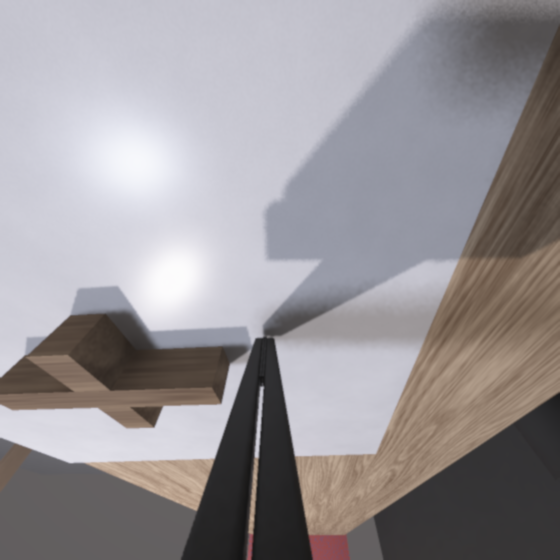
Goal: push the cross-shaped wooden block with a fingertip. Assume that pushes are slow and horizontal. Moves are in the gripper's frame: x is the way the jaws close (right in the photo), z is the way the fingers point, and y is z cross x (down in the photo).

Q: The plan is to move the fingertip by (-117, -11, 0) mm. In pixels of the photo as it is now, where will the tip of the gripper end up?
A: (56, 328)

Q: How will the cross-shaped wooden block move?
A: It slides, and turns counterclockwise by about 30° (seen from above).

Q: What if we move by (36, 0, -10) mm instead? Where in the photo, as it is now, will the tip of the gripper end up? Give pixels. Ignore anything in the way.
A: (329, 357)

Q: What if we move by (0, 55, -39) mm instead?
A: (265, 453)
